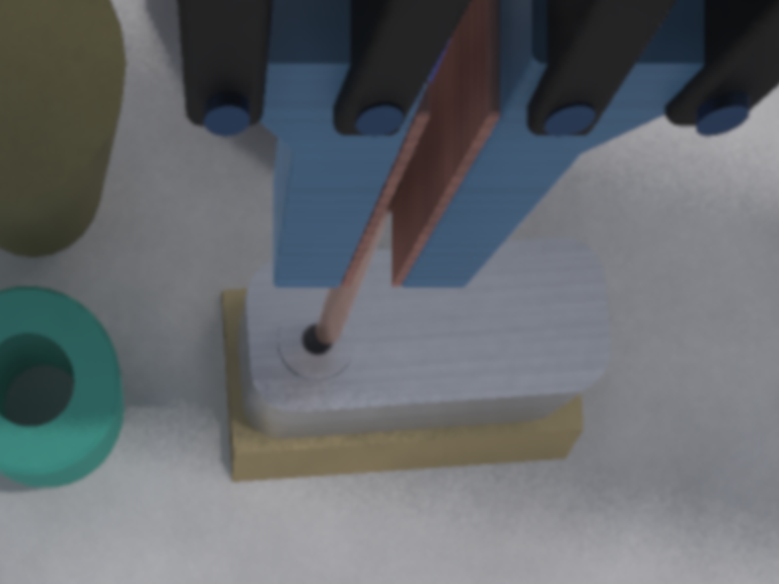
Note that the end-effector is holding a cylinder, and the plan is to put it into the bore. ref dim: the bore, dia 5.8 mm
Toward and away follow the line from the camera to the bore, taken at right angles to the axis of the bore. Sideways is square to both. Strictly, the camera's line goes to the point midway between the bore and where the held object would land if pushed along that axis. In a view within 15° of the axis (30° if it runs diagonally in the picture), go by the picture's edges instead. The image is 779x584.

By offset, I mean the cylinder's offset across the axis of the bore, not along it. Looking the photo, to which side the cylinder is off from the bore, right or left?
Right

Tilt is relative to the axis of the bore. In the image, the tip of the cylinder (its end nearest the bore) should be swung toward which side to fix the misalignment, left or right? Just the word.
left

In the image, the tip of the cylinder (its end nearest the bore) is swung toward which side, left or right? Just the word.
right

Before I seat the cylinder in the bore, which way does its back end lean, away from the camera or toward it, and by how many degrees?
Toward the camera, by 6 degrees.

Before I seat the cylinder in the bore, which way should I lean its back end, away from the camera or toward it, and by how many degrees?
Away from the camera, by 6 degrees.

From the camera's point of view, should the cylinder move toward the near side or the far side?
Toward the near side.

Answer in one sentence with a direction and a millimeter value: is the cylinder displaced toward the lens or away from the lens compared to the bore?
It is displaced 2.5 mm away from the lens.
